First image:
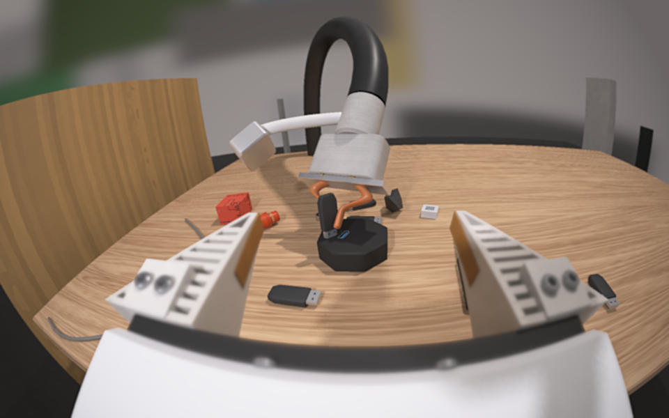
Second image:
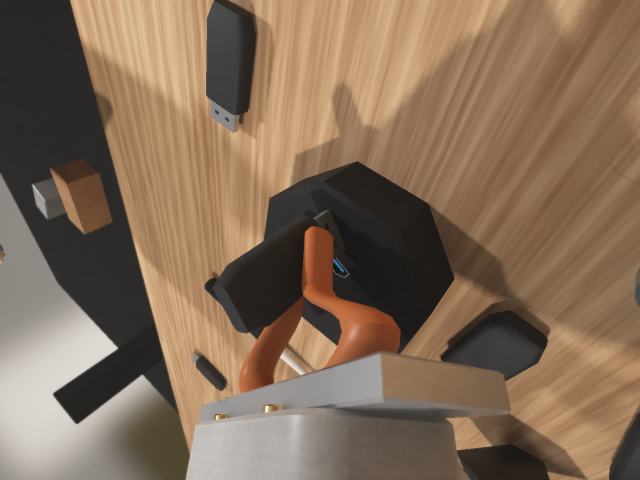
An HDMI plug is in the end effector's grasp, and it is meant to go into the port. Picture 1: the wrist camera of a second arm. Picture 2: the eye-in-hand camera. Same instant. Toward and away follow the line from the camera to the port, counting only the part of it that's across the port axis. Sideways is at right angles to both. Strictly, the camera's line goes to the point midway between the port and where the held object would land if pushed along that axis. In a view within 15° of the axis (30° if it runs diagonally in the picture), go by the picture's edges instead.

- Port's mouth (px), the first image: (344, 234)
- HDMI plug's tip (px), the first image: (331, 235)
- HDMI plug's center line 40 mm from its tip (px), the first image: (326, 198)
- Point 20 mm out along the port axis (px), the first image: (342, 216)
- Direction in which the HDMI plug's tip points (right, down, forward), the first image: [0.10, 0.91, 0.41]
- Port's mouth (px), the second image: (331, 260)
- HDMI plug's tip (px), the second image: (333, 230)
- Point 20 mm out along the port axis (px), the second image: (293, 292)
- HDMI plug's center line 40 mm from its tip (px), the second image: (240, 301)
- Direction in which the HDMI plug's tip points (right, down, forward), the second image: [0.60, -0.47, 0.65]
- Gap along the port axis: 0 mm
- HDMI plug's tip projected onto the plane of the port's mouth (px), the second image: (333, 229)
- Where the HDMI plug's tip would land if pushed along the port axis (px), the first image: (331, 236)
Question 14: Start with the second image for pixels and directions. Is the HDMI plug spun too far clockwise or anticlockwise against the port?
clockwise
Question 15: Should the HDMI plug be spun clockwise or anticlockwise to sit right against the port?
anticlockwise
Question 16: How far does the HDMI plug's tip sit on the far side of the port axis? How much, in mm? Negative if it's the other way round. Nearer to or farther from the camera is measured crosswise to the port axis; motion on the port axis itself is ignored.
-10
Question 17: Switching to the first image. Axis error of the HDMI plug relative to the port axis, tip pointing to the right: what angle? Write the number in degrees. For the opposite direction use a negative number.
0
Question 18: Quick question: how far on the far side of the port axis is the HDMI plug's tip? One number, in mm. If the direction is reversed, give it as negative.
0
